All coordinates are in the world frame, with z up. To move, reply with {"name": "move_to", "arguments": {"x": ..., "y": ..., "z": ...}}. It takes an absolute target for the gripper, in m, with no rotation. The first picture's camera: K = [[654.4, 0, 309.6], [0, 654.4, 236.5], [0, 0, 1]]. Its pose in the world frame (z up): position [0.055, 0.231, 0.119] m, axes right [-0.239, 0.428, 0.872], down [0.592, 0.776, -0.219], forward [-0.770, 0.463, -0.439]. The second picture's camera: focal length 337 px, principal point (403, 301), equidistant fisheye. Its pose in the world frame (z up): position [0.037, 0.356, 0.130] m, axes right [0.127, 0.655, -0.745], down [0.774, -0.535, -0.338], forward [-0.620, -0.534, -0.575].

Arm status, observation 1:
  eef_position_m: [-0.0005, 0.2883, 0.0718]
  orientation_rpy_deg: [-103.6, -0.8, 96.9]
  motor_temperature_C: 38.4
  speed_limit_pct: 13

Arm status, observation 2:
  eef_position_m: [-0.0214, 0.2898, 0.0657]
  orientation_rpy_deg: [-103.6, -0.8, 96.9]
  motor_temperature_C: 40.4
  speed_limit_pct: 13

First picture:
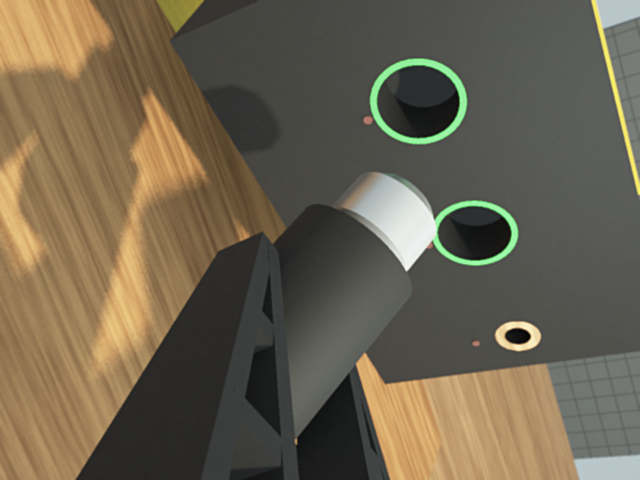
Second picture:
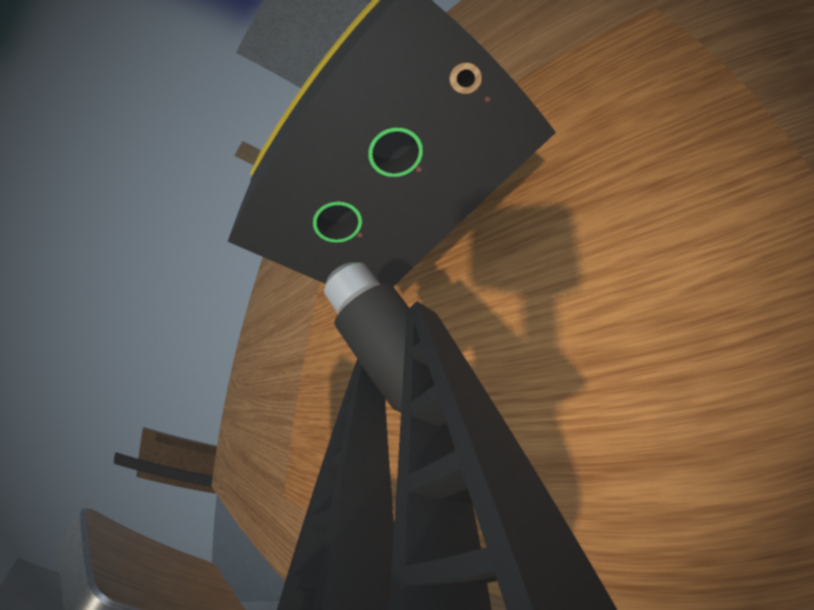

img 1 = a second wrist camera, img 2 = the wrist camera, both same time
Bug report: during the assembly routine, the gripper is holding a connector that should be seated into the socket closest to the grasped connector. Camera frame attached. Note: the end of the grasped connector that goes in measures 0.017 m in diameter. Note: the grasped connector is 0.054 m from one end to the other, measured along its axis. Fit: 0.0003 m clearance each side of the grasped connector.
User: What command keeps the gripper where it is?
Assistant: {"name": "move_to", "arguments": {"x": -0.0214, "y": 0.2898, "z": 0.0657}}
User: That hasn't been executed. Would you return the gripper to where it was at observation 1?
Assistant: {"name": "move_to", "arguments": {"x": -0.0005, "y": 0.2883, "z": 0.0718}}
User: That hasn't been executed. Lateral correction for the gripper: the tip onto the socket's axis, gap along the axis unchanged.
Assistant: {"name": "move_to", "arguments": {"x": -0.0213, "y": 0.2889, "z": 0.0657}}
